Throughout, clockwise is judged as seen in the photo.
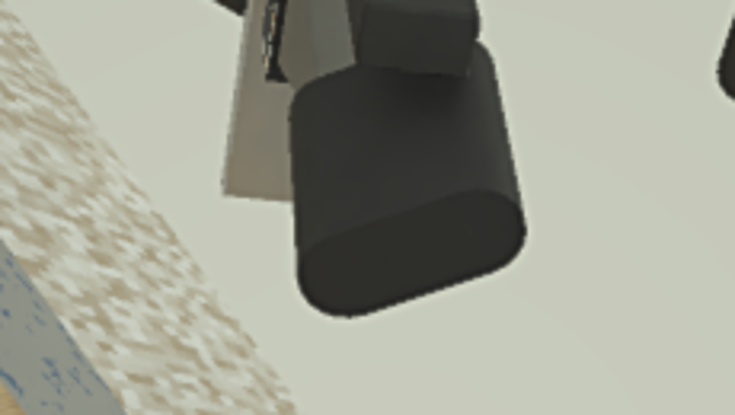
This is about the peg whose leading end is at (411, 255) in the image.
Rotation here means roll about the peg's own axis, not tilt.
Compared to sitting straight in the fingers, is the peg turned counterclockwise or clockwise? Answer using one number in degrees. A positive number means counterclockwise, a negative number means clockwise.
30
